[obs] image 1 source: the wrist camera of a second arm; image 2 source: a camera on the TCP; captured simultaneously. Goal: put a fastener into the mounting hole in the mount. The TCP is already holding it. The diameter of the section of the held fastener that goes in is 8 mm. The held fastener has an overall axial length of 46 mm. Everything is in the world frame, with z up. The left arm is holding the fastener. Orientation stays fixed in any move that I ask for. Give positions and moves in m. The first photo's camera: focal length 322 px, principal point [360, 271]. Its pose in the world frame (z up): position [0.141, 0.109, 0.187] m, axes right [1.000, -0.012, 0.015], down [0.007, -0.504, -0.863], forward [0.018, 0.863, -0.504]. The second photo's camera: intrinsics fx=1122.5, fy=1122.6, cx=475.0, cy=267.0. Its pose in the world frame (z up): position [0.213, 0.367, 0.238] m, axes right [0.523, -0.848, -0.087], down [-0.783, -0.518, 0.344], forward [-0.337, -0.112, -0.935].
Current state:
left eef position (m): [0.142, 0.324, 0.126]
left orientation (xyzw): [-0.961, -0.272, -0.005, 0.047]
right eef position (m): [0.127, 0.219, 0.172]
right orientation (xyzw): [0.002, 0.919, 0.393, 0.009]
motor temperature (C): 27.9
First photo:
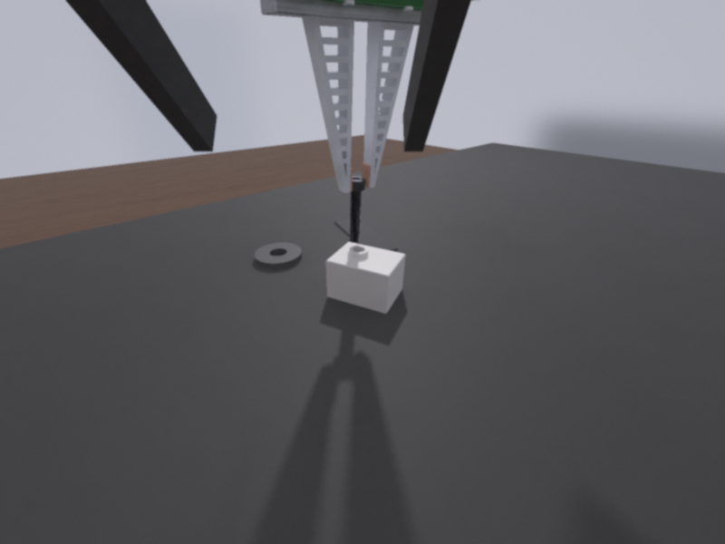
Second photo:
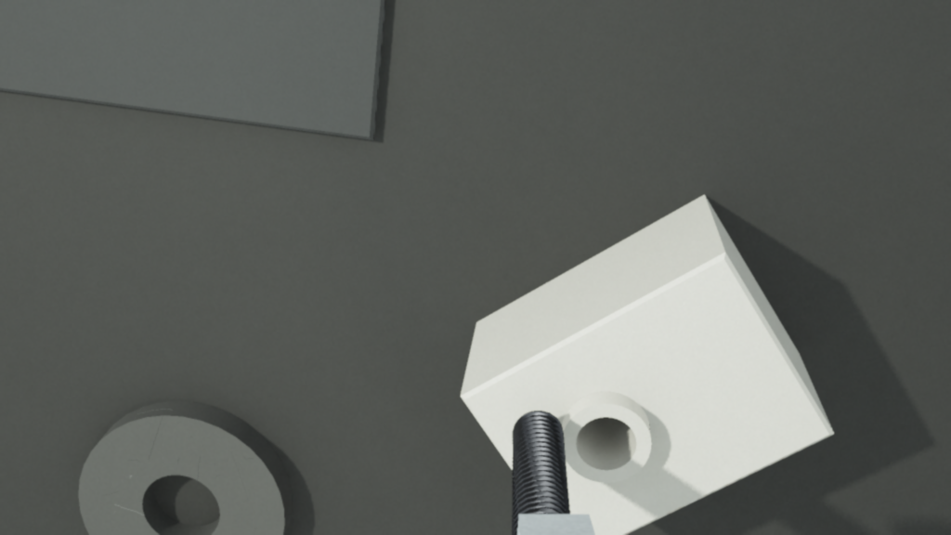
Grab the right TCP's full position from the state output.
[0.127, 0.219, 0.172]

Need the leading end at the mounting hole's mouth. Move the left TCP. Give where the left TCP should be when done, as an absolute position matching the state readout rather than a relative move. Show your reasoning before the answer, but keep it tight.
Now at [0.142, 0.324, 0.126]
Move by [0.003, -0.010, -0.002]
x: 0.142 + 0.003 = 0.145
y: 0.324 - 0.010 = 0.314
z: 0.126 - 0.002 = 0.124
Answer: [0.145, 0.314, 0.124]
